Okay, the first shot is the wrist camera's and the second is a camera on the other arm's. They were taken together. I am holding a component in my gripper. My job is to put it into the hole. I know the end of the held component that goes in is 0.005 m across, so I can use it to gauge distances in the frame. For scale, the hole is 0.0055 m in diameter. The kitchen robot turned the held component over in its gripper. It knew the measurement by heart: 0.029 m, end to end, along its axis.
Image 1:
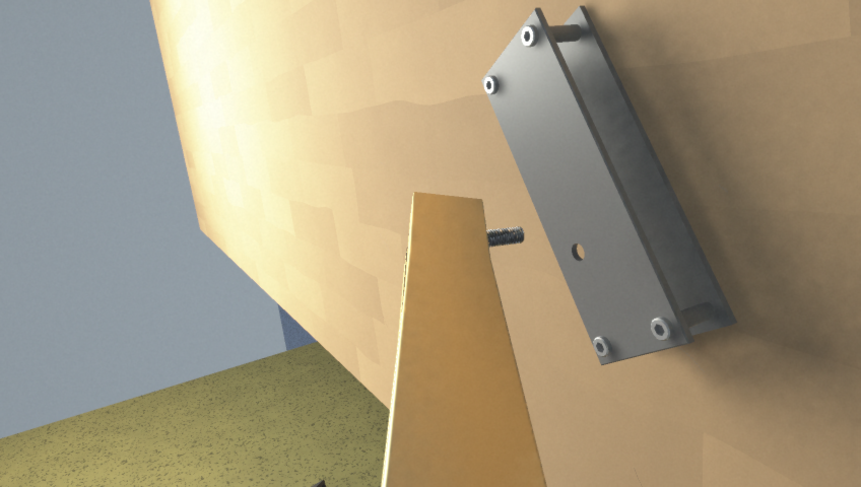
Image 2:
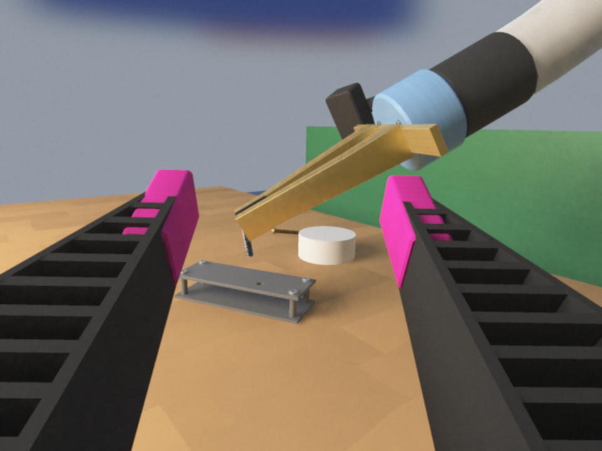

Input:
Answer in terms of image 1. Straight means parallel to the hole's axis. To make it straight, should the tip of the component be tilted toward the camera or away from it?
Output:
The tip should be tilted 6° away from the camera.

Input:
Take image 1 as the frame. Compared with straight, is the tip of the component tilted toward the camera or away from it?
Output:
The tip is tilted 6° toward the camera.

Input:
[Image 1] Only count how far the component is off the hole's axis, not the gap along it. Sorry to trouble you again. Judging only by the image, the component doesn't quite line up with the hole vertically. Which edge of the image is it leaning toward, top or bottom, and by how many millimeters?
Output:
Top, 9 mm

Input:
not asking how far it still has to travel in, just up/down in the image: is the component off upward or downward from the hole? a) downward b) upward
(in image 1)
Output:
b

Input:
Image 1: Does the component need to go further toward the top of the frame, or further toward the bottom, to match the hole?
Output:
Further toward the bottom

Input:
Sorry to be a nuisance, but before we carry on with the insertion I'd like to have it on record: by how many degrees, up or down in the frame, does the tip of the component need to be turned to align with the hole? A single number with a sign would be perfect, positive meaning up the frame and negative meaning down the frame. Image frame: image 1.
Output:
+7°

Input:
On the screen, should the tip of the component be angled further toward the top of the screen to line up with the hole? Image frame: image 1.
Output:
Yes
